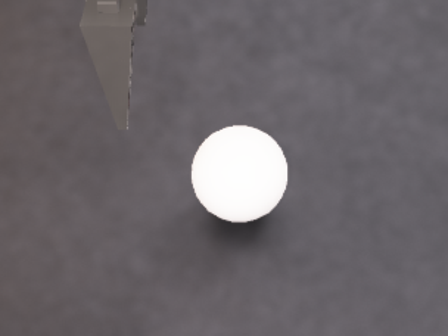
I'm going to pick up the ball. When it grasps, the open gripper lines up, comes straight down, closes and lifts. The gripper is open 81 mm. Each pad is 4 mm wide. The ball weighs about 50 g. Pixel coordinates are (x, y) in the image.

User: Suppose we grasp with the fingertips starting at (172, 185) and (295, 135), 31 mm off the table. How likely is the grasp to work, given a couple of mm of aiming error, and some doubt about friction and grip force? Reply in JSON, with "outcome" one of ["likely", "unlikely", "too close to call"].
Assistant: {"outcome": "likely"}
